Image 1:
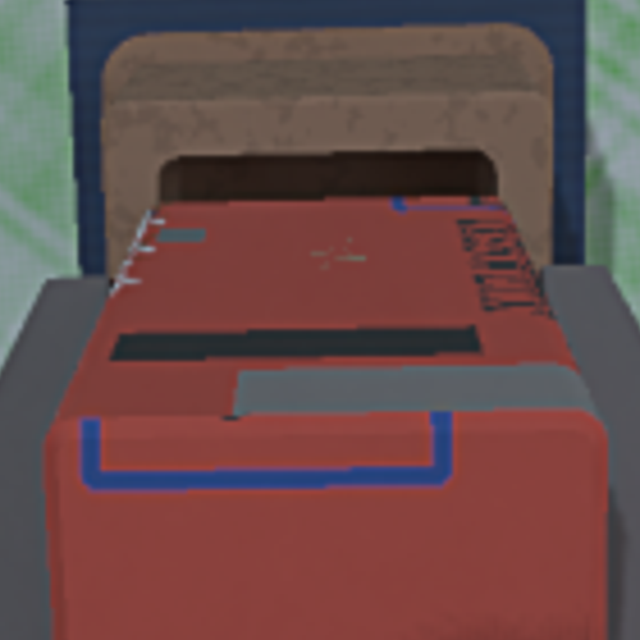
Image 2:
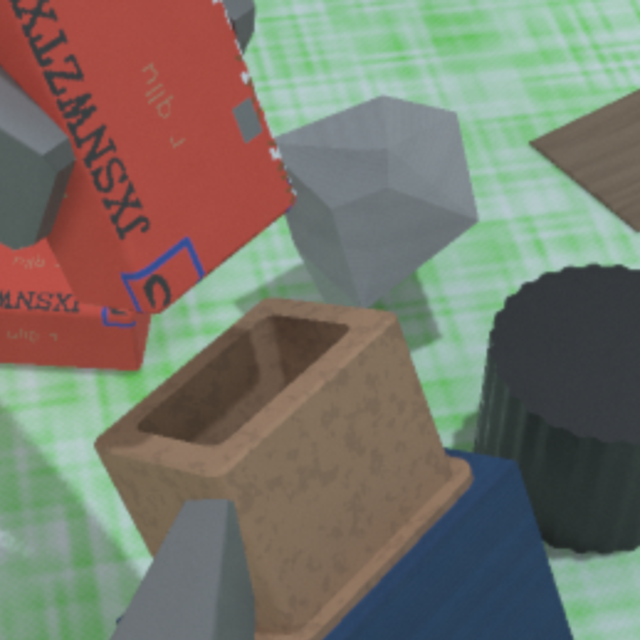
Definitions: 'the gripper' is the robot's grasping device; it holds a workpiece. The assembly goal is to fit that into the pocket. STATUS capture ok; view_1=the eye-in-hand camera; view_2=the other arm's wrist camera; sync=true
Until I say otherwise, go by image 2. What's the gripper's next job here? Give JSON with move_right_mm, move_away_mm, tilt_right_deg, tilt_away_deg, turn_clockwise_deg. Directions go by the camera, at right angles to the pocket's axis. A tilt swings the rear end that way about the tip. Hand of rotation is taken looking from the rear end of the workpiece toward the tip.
{"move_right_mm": 0.0, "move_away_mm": 0.0, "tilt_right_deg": 0, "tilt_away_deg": 0, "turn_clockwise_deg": 0}
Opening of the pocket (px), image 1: [328, 256]
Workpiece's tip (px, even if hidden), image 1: [327, 307]
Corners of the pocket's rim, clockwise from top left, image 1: [155, 156], [497, 147], [497, 354], [164, 361]
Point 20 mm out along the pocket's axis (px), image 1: [327, 332]
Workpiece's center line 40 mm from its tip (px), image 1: [326, 537]
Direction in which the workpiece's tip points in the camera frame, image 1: [0.05, -0.27, 0.96]
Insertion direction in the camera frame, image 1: [0.05, -0.28, 0.96]
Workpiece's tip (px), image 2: [190, 254]
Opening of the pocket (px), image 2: [243, 377]
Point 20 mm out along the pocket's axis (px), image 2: [166, 200]
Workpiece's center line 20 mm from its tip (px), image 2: [102, 54]
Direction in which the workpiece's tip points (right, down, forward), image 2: [0.31, 0.74, 0.59]
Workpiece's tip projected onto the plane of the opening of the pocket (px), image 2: [243, 377]
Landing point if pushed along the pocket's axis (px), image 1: [328, 256]
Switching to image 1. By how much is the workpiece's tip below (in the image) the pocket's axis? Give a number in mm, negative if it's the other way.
0.0
